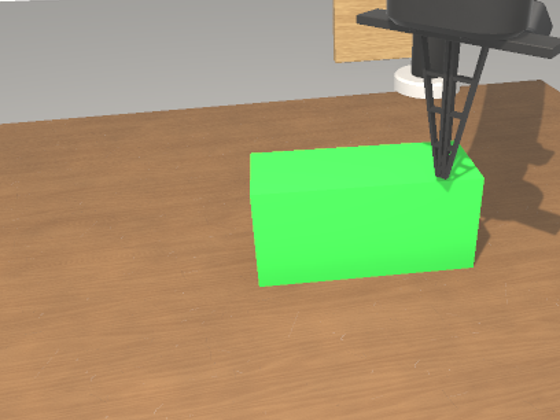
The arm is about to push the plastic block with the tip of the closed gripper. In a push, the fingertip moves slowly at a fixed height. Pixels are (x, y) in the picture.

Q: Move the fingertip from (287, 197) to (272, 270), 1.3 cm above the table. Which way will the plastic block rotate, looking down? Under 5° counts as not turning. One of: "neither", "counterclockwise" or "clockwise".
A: counterclockwise
